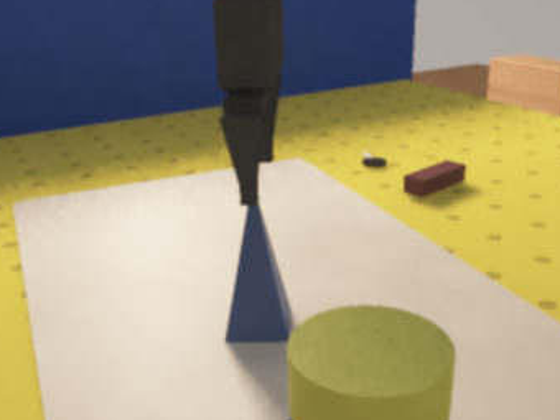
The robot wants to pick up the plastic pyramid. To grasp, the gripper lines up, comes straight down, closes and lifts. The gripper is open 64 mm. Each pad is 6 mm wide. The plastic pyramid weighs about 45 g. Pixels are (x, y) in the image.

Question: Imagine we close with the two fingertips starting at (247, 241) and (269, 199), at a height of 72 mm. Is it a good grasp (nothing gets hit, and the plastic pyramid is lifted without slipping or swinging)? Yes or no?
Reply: Yes
